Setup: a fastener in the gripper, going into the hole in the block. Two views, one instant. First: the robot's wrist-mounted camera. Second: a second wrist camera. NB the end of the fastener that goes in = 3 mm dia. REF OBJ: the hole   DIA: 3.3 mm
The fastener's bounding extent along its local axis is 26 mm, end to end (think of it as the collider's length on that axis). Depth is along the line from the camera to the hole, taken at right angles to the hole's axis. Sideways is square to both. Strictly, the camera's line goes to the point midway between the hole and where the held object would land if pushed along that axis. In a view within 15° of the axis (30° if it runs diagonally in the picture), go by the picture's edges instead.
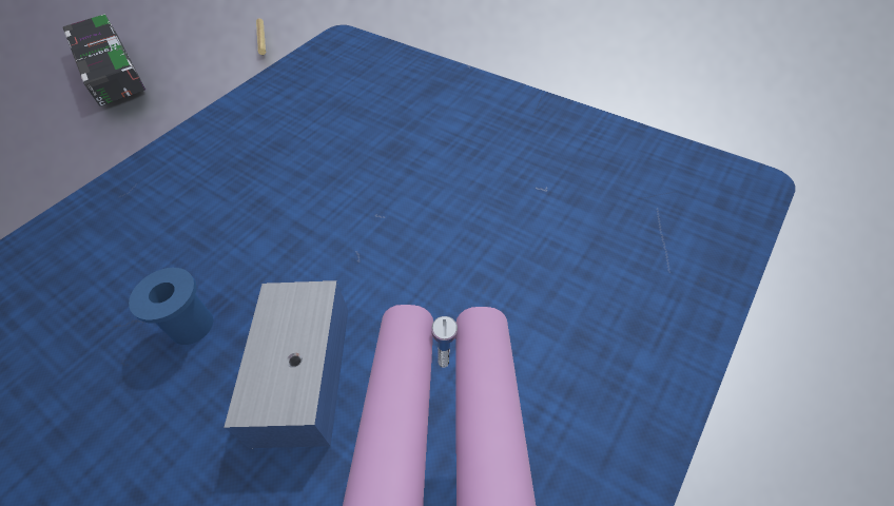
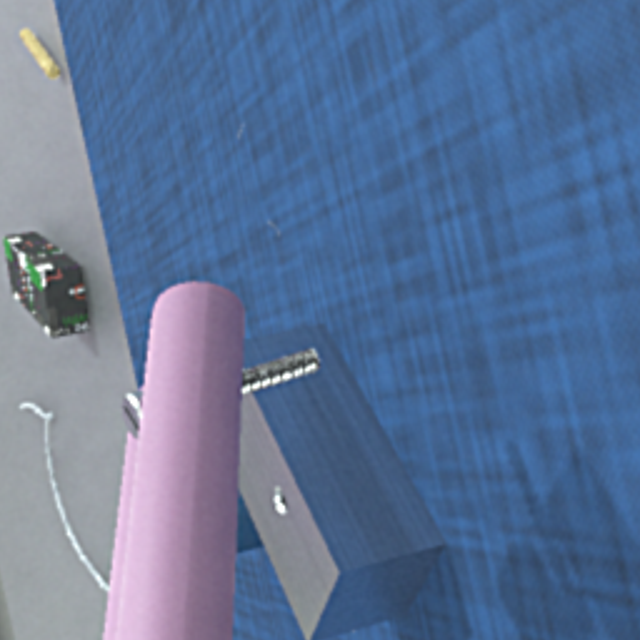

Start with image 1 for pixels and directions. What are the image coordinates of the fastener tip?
(443, 362)

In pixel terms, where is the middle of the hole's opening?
(294, 360)

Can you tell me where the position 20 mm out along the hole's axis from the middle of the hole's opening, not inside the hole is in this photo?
(270, 324)

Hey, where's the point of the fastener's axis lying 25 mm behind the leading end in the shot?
(444, 328)

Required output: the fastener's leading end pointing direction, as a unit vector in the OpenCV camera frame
[-0.01, 0.49, 0.87]

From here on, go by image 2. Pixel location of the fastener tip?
(313, 359)

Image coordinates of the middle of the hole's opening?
(280, 500)

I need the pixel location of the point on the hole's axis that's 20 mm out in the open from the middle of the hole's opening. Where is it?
(162, 530)

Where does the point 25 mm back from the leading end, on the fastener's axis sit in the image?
(136, 416)

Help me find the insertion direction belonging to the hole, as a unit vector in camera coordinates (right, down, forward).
[0.94, -0.20, 0.27]

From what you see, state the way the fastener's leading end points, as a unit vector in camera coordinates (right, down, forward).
[0.87, -0.28, 0.40]

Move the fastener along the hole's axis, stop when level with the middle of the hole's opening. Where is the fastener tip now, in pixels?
(351, 351)

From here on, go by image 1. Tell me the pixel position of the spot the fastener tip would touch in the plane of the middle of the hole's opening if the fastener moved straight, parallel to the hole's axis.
(444, 370)

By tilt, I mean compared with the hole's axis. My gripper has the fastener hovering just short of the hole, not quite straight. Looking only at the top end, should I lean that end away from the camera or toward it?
Away from the camera.

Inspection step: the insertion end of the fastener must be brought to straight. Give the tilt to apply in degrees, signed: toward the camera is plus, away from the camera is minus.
9°

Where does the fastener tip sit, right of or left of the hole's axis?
Right

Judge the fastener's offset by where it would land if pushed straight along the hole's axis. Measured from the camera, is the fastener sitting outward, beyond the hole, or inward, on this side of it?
Inward

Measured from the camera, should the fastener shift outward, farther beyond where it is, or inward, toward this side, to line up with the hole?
Outward

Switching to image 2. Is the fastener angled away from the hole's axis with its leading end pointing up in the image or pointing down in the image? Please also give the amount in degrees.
Up, 6 degrees

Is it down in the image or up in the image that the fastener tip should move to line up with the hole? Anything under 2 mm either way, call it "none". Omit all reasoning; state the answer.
Down

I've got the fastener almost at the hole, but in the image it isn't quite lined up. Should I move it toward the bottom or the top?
bottom
